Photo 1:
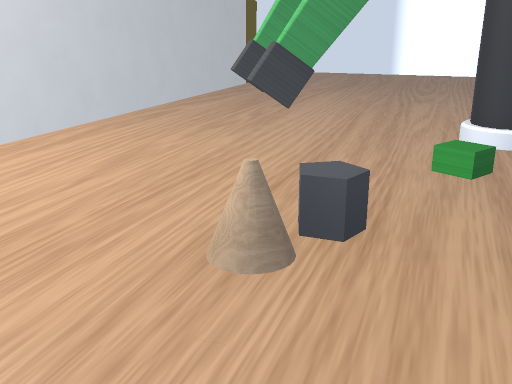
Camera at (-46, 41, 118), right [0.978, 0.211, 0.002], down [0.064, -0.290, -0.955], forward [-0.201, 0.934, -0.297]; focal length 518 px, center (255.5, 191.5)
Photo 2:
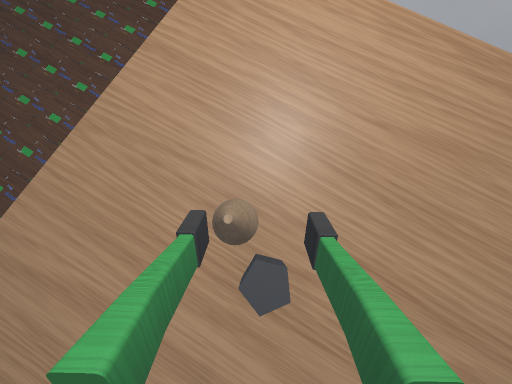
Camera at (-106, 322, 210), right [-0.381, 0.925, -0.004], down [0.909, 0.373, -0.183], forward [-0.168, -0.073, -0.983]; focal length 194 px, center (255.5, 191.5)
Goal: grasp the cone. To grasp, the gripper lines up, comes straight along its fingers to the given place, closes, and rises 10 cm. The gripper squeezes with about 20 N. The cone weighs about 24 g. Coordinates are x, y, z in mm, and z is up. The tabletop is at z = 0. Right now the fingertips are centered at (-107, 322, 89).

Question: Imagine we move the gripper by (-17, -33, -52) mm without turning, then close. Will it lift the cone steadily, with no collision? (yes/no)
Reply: no

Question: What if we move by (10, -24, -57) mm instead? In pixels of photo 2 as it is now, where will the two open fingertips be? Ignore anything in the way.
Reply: (194, 226) and (260, 228)

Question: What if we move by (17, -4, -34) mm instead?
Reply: (204, 245) and (282, 246)

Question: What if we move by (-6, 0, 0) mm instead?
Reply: (212, 217) and (309, 219)

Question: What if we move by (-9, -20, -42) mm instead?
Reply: (203, 208) and (274, 209)
